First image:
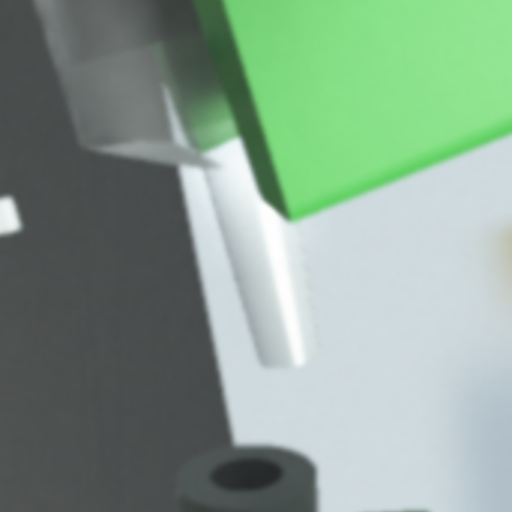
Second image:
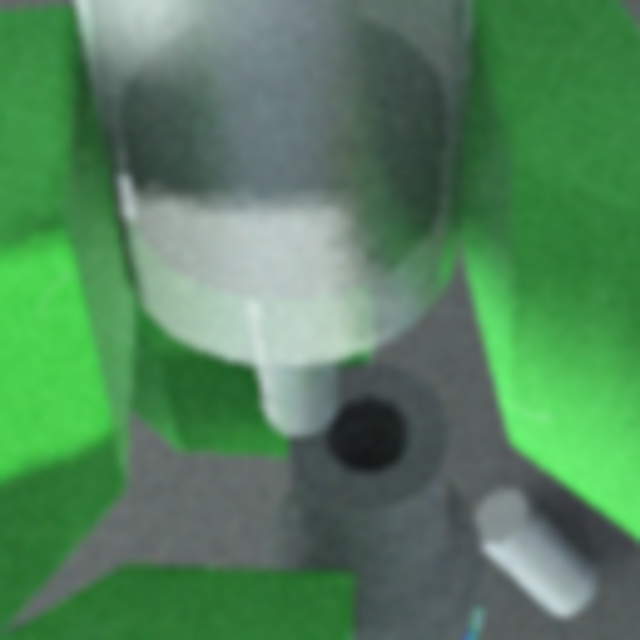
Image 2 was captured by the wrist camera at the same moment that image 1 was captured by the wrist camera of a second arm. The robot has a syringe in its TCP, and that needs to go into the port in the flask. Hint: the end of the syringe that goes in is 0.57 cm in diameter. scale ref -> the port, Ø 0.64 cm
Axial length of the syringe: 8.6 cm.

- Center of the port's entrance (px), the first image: [246, 474]
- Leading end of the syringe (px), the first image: [289, 356]
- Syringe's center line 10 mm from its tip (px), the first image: [257, 212]
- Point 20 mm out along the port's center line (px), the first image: [225, 222]
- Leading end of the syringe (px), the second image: [300, 408]
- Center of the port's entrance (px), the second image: [368, 434]
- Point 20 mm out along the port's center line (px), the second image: [362, 291]
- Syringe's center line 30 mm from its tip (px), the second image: [281, 50]
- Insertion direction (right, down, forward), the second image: [0.00, 0.60, 0.80]
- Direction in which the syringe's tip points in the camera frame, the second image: [-0.02, 0.73, 0.68]
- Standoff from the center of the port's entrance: 11.4 mm
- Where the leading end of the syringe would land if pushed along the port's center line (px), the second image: [310, 481]
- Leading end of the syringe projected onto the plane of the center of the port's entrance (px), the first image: [296, 492]
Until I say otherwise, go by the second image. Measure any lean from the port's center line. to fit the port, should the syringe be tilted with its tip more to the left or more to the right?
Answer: right
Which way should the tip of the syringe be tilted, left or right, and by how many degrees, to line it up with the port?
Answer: Right, 2 degrees
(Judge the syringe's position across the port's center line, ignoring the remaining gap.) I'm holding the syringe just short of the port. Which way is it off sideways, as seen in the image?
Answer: Left.
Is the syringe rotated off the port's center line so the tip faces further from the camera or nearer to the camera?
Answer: Nearer
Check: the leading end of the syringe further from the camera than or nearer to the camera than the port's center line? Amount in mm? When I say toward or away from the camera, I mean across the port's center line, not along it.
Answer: Nearer, 3.3 mm
